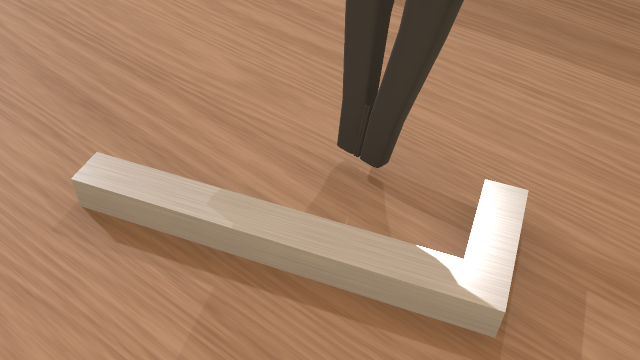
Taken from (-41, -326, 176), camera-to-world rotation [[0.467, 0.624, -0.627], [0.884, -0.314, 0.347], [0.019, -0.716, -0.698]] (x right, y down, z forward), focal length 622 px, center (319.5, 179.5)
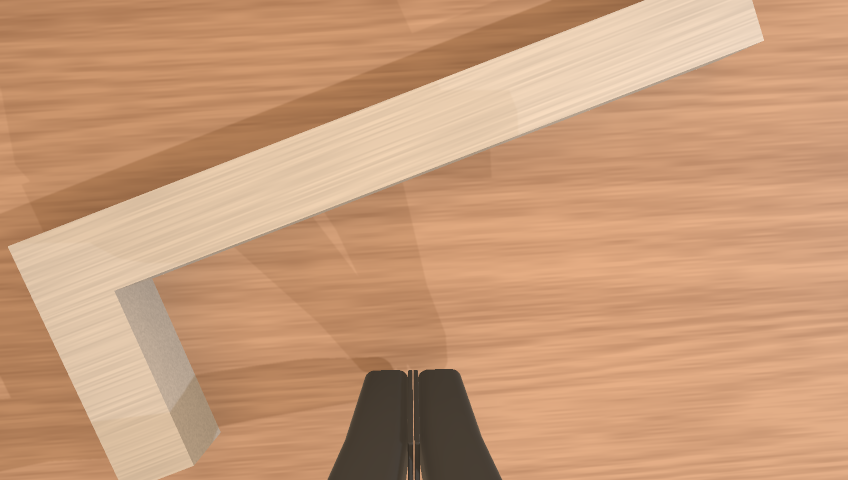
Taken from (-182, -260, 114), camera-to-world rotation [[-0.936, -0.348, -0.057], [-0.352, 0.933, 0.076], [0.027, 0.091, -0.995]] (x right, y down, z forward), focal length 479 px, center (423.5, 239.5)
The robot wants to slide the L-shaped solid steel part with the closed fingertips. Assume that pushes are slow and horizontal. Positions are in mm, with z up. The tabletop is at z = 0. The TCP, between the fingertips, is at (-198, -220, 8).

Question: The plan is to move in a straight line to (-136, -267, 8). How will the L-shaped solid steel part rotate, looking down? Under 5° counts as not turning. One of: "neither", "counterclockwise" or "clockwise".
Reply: clockwise
